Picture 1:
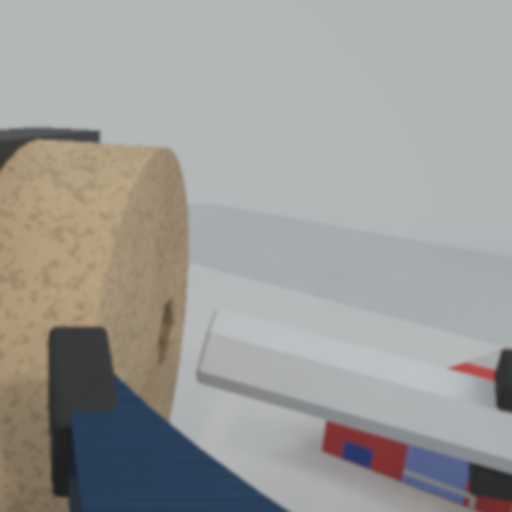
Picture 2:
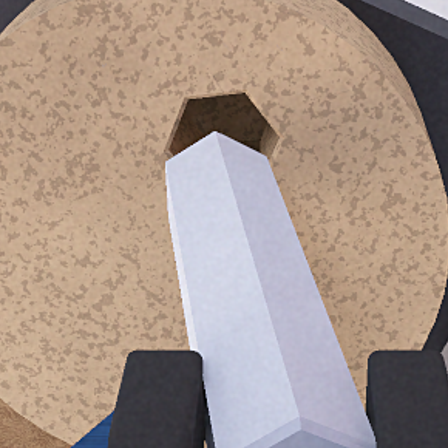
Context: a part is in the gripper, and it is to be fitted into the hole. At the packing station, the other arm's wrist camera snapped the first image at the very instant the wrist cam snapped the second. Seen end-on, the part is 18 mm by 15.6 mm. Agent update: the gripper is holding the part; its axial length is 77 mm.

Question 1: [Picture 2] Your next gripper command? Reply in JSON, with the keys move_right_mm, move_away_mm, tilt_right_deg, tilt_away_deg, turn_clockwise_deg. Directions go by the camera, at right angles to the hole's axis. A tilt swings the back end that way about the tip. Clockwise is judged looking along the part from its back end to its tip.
{"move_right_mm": 0.3, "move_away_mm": -3.0, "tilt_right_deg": -9, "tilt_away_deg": 0, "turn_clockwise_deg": 23}

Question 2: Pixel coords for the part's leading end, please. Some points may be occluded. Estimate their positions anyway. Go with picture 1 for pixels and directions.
(204, 345)

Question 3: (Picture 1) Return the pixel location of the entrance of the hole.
(166, 334)

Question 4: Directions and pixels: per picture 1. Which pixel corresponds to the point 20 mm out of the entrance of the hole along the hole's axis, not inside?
(253, 346)

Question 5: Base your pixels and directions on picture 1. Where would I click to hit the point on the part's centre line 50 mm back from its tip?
(433, 408)

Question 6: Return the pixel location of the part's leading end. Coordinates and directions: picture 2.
(216, 184)

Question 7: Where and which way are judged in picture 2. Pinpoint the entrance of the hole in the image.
(223, 145)

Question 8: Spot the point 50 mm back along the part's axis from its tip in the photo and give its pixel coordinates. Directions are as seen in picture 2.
(261, 351)

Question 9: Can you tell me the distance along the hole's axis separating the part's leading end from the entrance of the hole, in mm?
9.5 mm

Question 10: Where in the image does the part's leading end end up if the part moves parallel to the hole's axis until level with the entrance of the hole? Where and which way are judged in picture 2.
(219, 162)

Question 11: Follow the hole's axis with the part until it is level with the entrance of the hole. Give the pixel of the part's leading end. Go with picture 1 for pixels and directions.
(163, 339)

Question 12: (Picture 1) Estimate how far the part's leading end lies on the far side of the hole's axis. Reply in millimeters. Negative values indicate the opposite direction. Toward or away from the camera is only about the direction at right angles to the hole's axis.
-2.8

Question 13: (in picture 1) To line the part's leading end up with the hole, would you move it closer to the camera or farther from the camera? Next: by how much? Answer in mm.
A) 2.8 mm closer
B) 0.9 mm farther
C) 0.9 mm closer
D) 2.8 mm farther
D
